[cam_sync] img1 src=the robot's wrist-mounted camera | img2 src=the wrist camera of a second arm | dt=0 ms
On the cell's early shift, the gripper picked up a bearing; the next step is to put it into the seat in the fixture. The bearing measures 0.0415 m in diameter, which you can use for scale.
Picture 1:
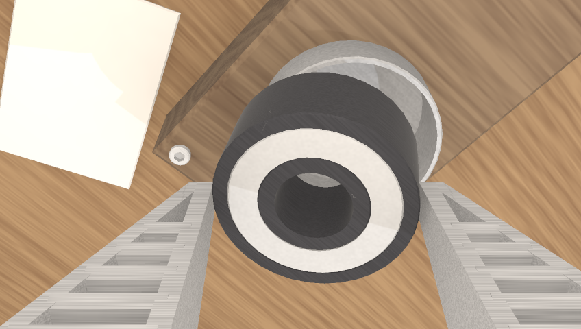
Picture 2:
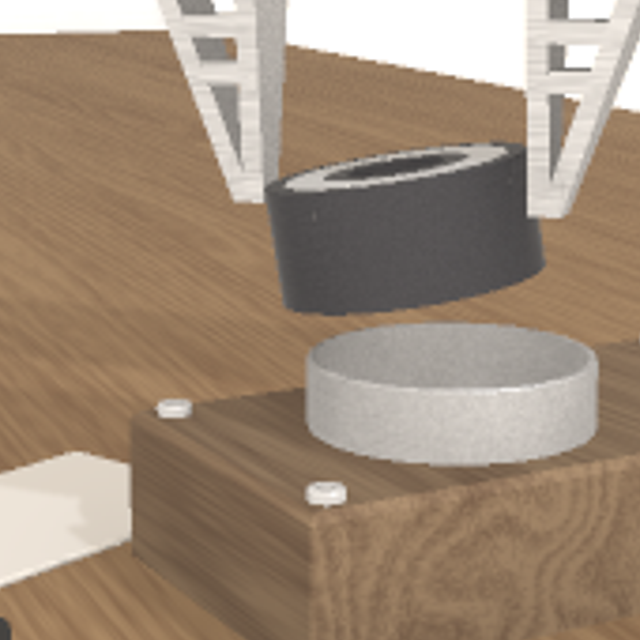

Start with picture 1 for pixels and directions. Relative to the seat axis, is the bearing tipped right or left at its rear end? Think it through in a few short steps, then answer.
Leading end at [323, 158]
10 mm back along its center line: [318, 183]
If it were straight, that would be at [325, 182]
The difference has a component of 7.5 px left
At about 4.78 px/mm, that's 7.5 / 4.78 = 1.6 mm
Its rear end leans asin(1.6 / 10) = 9° that way, so its leading end points right
Final answer: Left
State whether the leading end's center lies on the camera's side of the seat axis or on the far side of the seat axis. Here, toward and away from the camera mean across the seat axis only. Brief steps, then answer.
Picture 1: leading end at [323, 158], seat at [349, 145]
Picture 2: leading end at [413, 282], seat at [452, 353]
Let g be the gap along the axis, d the offset away from picture 1's camera, and s the offset to the right in picture 1
s ≈ -6.4 mm
In picture 1 it looks 1.8 mm out along the axis: 0.49 g + 0.87 d + 0.04 s = 1.8
In picture 2 it looks 11.0 mm out along the axis: 0.97 g - 0.24 d - 0.02 s = 11.0
Solving: g = 10.4 mm, d = -3.5 mm
Final answer: Camera's side
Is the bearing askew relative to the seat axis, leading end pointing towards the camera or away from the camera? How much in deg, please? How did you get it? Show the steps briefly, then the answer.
Leading end at [323, 158]
10 mm back along its center line: [318, 183]
If it were straight, that would be at [325, 182]
The difference has a component of 0.0 px away from the camera
At about 4.02 px/mm, that's 0.0 / 4.02 = 0.0 mm
Its rear end leans asin(0.0 / 10) = 0° that way
Final answer: 0 degrees
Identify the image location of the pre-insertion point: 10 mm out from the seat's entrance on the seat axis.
[353, 166]
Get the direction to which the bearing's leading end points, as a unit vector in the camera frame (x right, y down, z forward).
[0.16, -0.53, 0.83]
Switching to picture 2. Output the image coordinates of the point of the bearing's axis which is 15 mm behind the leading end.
[399, 188]
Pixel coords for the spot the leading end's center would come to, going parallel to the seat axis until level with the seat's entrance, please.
[413, 347]
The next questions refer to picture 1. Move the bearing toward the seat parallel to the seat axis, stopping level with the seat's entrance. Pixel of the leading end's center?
[320, 136]
